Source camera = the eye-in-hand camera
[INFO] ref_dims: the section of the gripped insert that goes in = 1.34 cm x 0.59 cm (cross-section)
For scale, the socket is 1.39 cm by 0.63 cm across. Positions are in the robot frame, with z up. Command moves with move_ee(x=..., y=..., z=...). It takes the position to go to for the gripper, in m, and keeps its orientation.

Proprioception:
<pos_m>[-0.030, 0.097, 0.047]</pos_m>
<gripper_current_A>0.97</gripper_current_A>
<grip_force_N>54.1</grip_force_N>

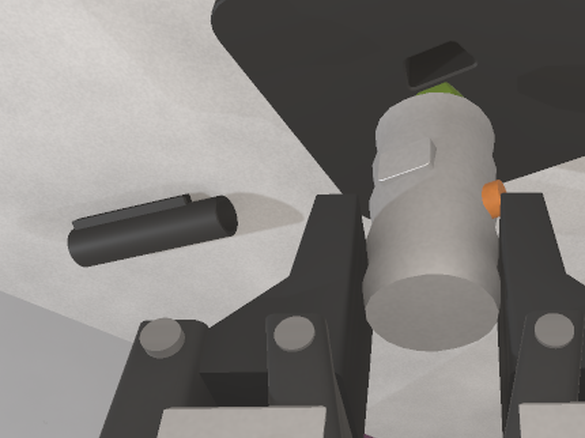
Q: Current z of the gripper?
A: 0.047

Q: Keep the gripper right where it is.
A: move_ee(x=-0.030, y=0.097, z=0.047)
